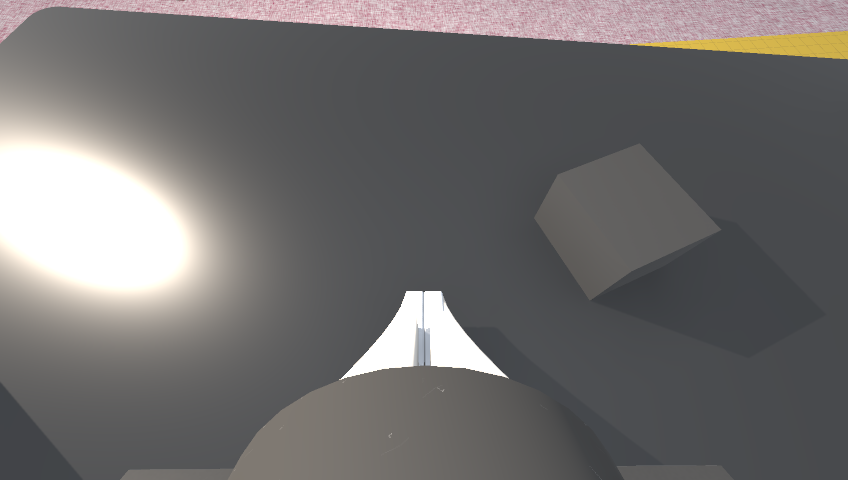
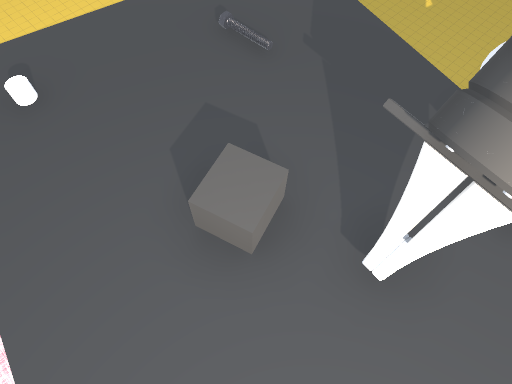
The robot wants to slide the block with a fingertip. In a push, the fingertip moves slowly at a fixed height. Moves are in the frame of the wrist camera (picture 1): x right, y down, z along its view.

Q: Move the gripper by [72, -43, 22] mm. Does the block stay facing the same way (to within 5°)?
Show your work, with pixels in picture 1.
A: The push goes from [424, 308] to [574, 209].
In picture 1, it goes mostly right.
The center of mass is at [614, 223]. Projected to the push's height, it's at [606, 230].
The push's line passes above the center of mass.
Pushing right, above the center of mass, turns it clockwise.
Answer: No.
